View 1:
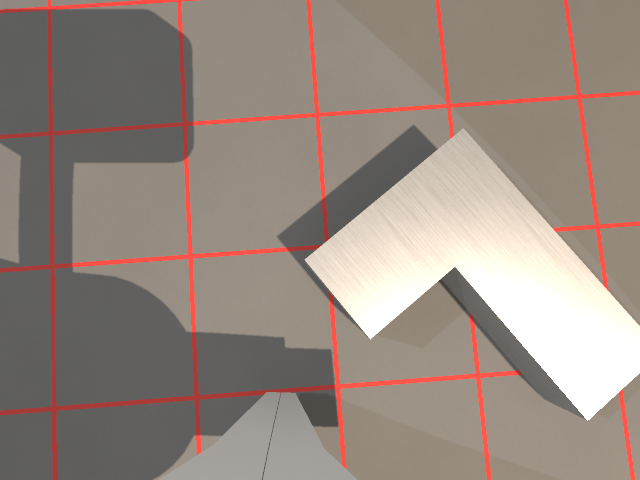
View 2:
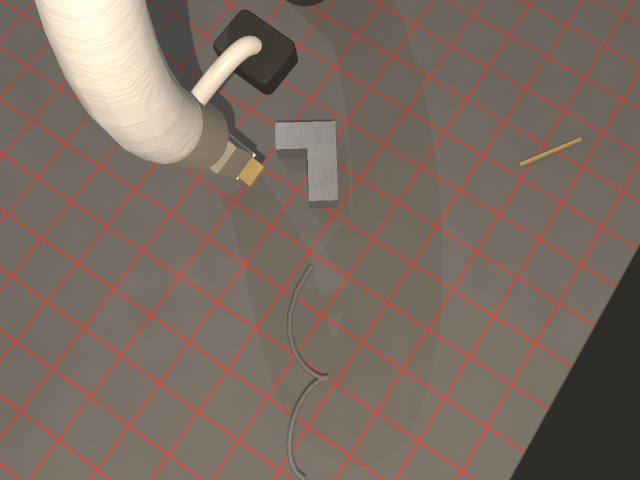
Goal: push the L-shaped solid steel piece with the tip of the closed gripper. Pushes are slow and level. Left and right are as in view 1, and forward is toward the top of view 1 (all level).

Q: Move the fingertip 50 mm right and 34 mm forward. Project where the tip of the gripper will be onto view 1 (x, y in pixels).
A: (445, 287)

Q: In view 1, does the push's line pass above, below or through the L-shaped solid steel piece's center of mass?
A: Through it

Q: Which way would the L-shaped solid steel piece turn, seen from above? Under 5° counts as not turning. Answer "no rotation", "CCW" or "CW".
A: no rotation
